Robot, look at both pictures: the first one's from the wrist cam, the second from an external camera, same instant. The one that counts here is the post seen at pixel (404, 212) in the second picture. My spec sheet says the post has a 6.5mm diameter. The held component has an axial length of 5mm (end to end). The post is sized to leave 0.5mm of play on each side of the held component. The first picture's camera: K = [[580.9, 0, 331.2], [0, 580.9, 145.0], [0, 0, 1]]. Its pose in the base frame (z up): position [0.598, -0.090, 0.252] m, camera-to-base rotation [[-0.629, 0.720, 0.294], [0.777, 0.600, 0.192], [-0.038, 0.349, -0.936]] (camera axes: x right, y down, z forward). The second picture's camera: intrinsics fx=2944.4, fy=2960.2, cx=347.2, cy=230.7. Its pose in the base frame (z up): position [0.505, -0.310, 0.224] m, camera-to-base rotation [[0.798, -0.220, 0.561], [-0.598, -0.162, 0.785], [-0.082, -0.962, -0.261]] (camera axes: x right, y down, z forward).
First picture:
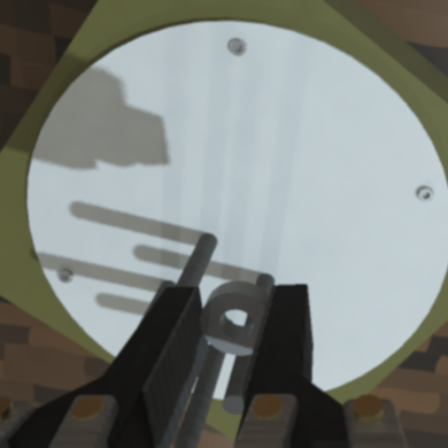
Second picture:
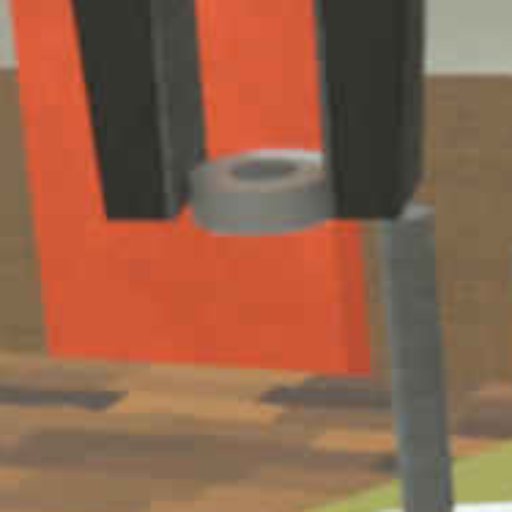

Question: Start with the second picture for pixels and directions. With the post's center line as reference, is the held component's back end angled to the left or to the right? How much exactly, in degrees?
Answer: 1 deg right

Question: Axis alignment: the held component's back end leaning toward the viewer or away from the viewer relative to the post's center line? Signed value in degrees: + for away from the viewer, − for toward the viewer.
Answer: -2

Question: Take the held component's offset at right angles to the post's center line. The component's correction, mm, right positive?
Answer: 15.5 mm

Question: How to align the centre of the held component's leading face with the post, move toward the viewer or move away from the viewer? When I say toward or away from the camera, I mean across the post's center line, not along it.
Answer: away

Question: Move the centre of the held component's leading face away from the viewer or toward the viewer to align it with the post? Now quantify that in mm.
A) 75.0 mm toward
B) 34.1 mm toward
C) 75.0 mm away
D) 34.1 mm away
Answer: D
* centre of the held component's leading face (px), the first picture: (241, 311)
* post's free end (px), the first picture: (234, 405)
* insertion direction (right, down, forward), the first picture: [0.04, -0.35, 0.94]
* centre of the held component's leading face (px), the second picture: (266, 214)
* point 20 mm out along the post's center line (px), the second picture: (391, 46)
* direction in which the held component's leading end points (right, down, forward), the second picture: [0.06, 0.95, 0.29]
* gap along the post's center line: 10.2 mm
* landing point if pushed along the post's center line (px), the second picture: (275, 305)
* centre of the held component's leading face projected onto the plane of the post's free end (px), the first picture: (249, 285)
